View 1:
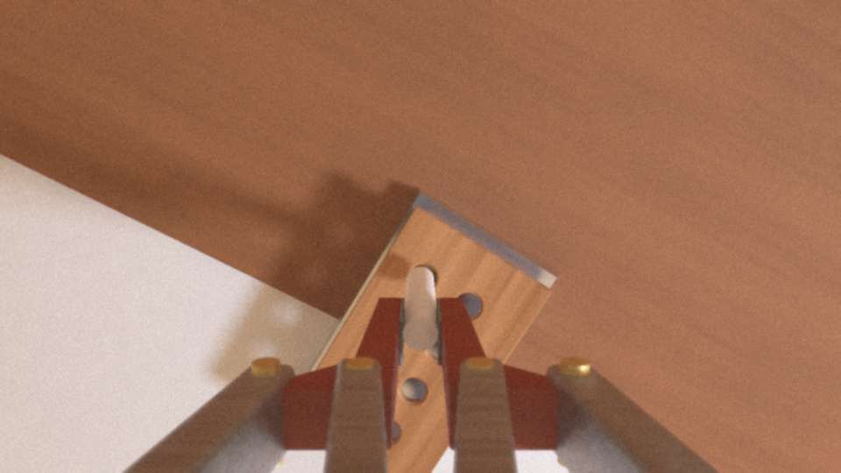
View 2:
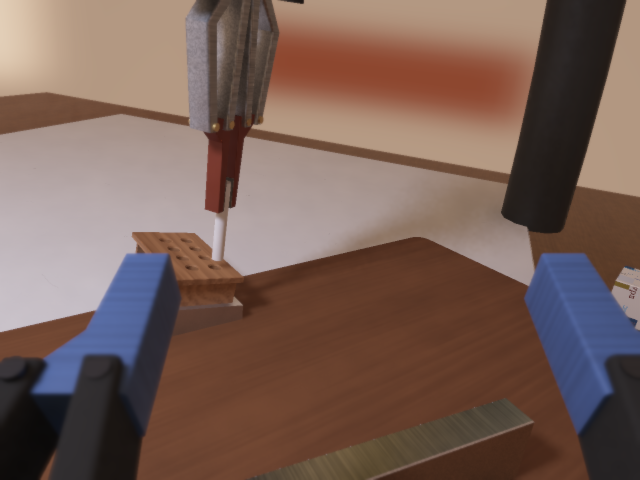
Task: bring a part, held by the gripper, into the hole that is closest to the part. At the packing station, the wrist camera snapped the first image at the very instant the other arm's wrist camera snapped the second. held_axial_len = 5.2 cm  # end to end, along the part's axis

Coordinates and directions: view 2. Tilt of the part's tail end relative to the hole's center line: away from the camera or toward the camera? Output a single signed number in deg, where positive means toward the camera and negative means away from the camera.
4
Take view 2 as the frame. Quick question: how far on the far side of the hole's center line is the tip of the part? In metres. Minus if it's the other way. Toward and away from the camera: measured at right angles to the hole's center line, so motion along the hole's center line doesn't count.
-0.0003
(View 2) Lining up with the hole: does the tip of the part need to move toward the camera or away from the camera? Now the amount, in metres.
away, 0.0003 m
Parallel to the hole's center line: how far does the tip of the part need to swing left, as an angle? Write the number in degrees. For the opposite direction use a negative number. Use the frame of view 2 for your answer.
5
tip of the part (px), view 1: [420, 279]
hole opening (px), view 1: [422, 277]
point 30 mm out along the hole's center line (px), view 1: [410, 299]
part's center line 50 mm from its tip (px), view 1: [420, 331]
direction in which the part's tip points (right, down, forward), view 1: [0.00, -0.16, 0.99]
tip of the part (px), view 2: [217, 258]
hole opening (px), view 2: [215, 266]
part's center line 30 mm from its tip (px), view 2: [221, 215]
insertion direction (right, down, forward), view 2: [-0.23, 0.93, 0.28]
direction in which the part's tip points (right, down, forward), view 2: [-0.16, 0.92, 0.37]
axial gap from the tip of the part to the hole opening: 0.0061 m
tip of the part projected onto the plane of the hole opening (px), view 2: [215, 267]
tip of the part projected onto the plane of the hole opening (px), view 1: [422, 275]
